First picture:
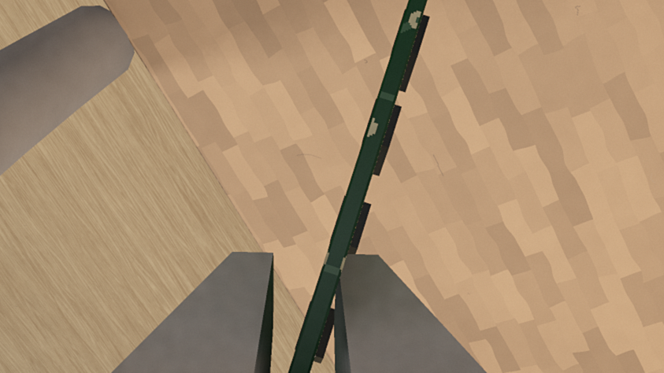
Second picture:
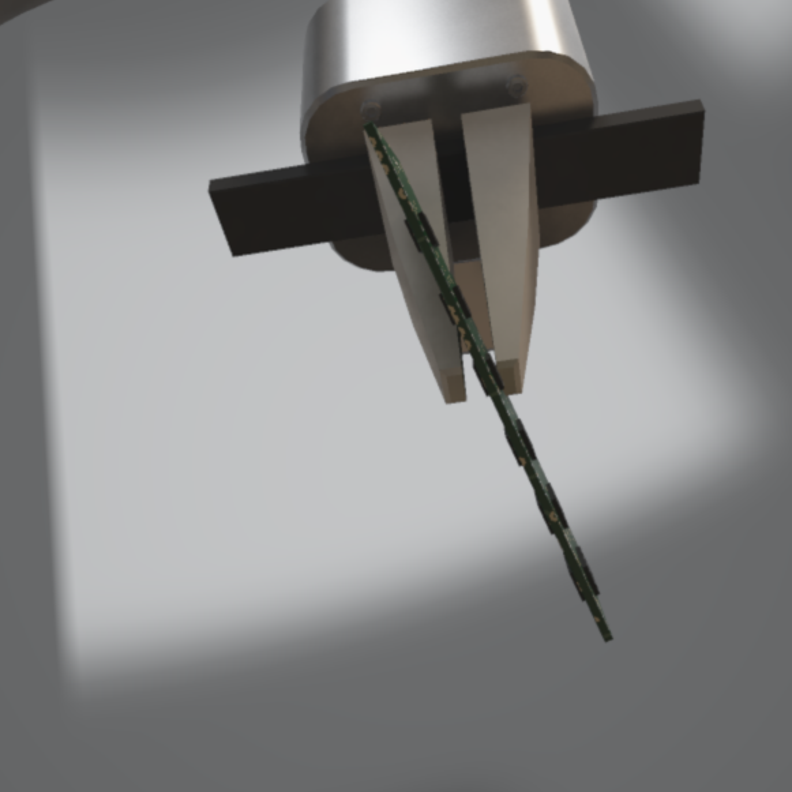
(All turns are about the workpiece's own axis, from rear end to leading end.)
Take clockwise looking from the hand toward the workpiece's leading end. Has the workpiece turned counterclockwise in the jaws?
No
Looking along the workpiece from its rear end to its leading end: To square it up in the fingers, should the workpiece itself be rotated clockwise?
No
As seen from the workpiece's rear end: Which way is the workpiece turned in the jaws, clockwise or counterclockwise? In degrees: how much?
17° clockwise
